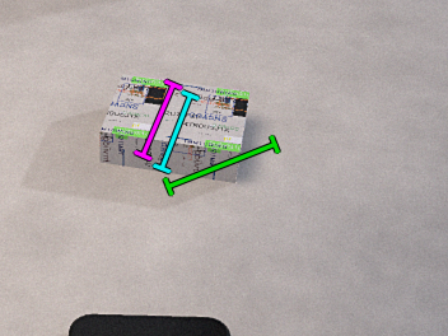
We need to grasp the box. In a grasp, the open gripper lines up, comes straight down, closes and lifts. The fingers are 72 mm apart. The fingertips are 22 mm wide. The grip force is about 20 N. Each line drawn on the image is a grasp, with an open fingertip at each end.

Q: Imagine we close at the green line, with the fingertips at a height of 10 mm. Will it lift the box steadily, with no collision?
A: No
